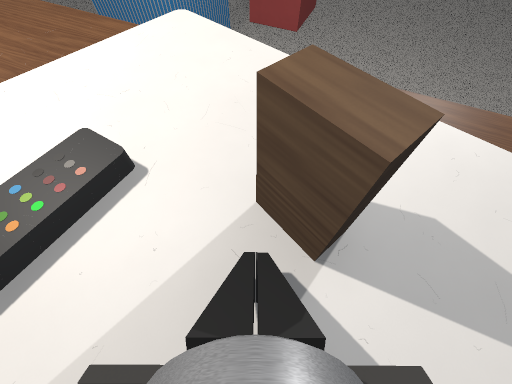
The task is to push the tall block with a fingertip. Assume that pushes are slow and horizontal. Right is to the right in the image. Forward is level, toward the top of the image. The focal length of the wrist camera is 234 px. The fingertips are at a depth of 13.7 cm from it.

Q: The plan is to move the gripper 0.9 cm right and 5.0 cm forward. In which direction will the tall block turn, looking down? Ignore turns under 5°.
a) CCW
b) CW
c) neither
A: b
